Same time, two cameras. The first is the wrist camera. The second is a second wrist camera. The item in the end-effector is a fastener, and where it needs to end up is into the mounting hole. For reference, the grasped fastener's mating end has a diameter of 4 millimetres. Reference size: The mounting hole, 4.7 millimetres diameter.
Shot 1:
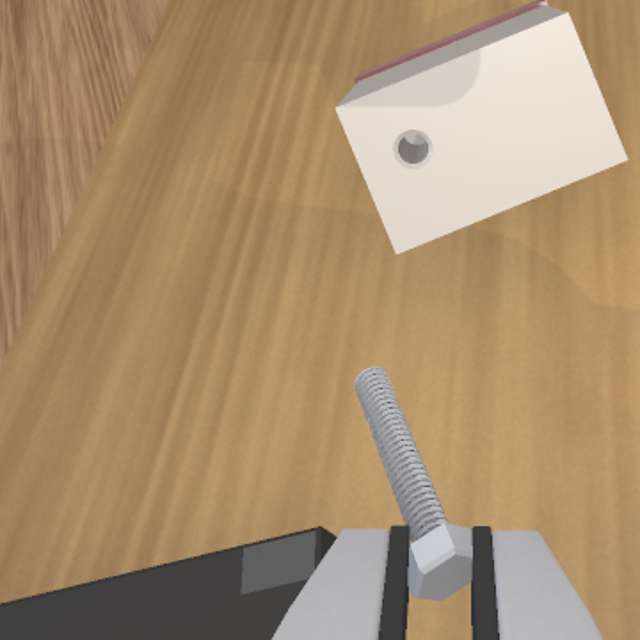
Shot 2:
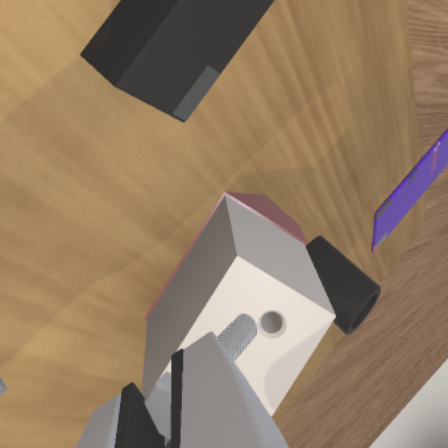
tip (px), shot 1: (369, 378)
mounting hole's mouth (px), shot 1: (413, 149)
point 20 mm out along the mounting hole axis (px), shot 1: (405, 182)
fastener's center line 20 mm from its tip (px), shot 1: (432, 538)
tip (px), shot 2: (246, 326)
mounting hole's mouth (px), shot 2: (272, 324)
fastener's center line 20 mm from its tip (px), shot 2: (182, 395)
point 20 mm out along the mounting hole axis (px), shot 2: (290, 392)
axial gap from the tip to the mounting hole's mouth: 31 mm
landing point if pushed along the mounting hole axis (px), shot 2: (229, 237)
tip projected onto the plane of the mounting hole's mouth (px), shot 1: (389, 281)
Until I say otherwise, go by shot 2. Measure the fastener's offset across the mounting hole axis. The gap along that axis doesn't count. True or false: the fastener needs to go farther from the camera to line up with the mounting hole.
True
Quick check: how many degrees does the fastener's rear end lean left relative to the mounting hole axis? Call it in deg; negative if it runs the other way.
30
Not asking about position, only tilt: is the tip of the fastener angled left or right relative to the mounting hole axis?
right
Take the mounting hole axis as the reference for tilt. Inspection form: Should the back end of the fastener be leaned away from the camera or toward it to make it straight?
The back end should be leaned 12° away from the camera.
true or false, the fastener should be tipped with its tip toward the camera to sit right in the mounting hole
true
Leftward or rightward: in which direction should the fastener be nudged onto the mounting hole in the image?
Rightward
